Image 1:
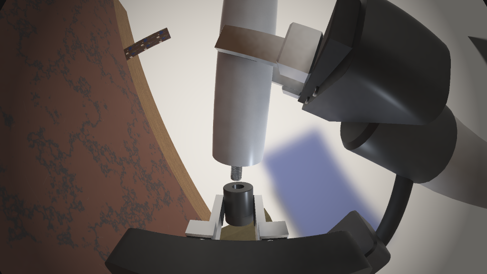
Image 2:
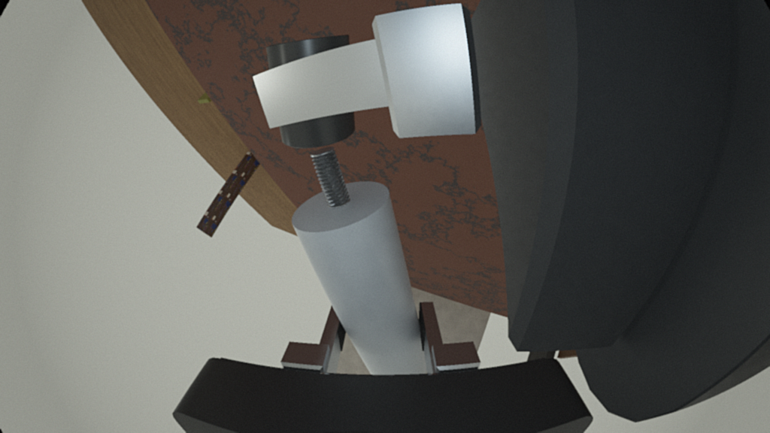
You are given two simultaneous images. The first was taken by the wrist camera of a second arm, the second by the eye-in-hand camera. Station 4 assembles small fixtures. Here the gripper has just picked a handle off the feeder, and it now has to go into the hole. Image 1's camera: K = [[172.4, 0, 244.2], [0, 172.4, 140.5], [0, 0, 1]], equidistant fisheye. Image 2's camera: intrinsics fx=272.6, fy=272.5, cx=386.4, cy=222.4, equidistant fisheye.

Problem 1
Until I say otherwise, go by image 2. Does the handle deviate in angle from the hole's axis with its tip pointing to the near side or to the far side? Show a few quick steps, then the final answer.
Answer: Tip at (322, 150)
50 mm back along its center line: (363, 274)
If it were straight, that would be at (341, 261)
The difference has a component of 19.0 px to the near side
At about 1.86 px/mm, that's 19.0 / 1.86 = 10.2 mm
Its tail end leans asin(10.2 / 50) = 12° that way, so its tip points to the far side
Final answer: Far side
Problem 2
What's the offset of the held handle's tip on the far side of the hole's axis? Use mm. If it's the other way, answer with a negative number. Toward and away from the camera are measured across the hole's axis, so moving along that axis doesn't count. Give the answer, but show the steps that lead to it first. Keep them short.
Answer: Image 2: tip at (322, 150), hole at (318, 133)
Image 1: tip at (235, 178), hole at (238, 186)
Let g be the gap along the axis, d the offset away from image 2's camera, and s the offset to the right in image 2
s ≈ 0.3 mm
In image 2 it looks 5.4 mm out along the axis: 0.94 g - 0.34 d = 5.4
In image 1 it looks -1.3 mm across the axis (right is positive): -0.84 d - 0.53 s = -1.3
Solving: g = 6.2 mm, d = 1.4 mm
Final answer: 1.4
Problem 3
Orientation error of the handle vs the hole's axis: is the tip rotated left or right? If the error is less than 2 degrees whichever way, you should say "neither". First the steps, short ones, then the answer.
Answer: Tip at (322, 150)
50 mm back along its center line: (363, 274)
If it were straight, that would be at (341, 261)
The difference has a component of 18.5 px right
At about 2.47 px/mm, that's 18.5 / 2.47 = 7.5 mm
Its tail end leans asin(7.5 / 50) = 9° that way, so its tip points left
Final answer: Left
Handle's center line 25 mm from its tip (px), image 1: (238, 145)
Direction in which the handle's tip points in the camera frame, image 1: [-0.08, 0.94, 0.34]
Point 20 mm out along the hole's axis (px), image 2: (327, 190)
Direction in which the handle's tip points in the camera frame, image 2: [-0.22, -0.84, -0.50]
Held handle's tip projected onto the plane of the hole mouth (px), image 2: (319, 131)
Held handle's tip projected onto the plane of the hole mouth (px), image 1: (236, 186)
